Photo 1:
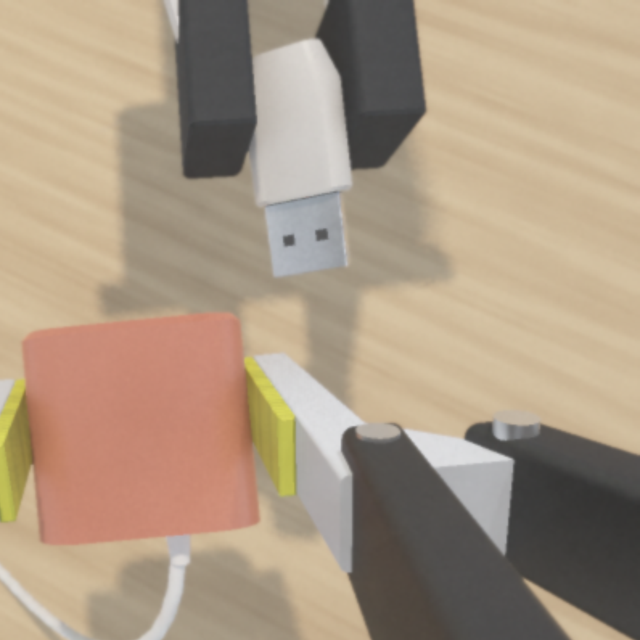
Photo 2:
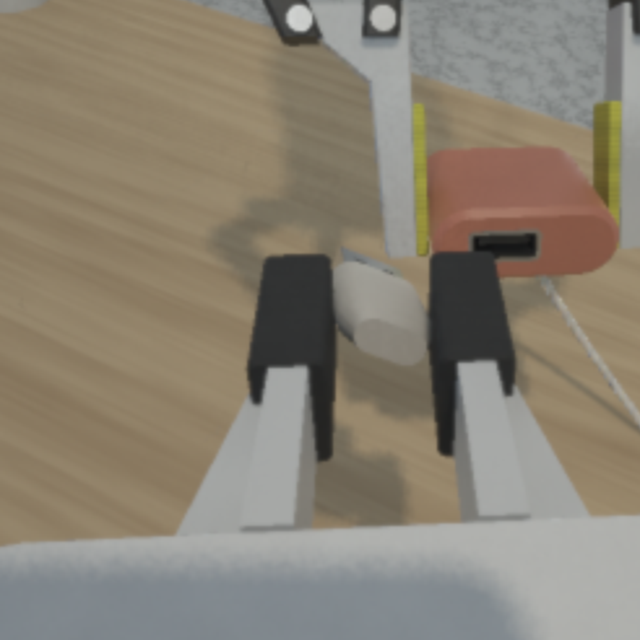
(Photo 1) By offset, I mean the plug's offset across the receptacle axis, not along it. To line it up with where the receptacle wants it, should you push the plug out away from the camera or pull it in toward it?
Pull in
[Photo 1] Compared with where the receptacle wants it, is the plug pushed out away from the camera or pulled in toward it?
Pushed out
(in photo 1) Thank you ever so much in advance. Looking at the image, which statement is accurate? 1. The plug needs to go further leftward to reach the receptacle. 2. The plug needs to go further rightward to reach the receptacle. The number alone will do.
1
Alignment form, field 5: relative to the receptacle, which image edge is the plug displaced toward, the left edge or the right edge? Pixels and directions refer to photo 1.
Right edge
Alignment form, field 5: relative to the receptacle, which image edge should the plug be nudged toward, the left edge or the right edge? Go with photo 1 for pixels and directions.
Left edge
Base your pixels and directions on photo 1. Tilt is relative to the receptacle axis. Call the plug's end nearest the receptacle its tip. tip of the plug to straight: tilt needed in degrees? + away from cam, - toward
-10.0°
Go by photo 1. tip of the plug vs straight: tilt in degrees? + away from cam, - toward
+10.0°
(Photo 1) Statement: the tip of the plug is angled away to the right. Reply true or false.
true
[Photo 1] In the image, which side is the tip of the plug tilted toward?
Right
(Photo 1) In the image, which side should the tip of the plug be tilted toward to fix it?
Left
